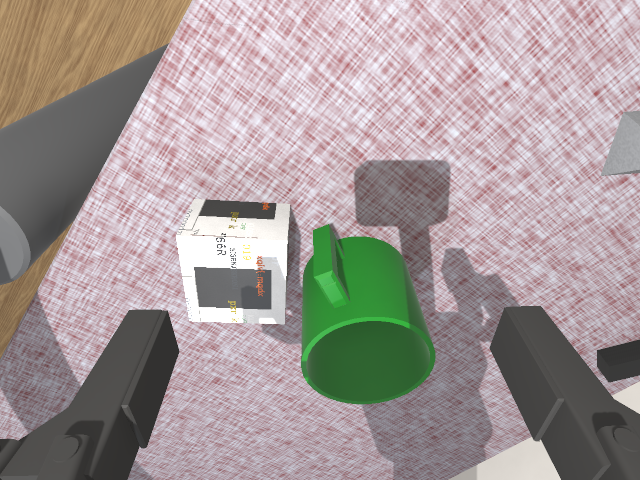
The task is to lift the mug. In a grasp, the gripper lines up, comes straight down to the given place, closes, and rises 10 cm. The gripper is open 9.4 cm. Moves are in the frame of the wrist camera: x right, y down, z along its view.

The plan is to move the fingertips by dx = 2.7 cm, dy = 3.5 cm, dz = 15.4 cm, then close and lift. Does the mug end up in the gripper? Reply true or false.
true

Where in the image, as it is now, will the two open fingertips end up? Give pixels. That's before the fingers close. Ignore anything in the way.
(297, 330) and (434, 328)

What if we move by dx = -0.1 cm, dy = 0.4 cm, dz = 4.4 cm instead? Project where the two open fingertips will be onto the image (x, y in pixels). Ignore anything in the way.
(213, 315) and (445, 313)

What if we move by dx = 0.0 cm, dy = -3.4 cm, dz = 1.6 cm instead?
(192, 216) and (474, 215)

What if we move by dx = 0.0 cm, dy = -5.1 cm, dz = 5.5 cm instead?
(221, 181) and (439, 181)

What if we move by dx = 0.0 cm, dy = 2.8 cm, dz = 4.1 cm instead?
(212, 377) and (450, 374)

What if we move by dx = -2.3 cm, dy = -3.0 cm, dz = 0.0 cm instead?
(93, 225) and (417, 224)

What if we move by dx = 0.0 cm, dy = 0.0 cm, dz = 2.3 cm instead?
(199, 315) and (466, 313)

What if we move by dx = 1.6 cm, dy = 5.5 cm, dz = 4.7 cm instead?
(255, 440) and (483, 436)

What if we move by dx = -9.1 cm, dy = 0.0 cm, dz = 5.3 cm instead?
(7, 301) and (230, 299)
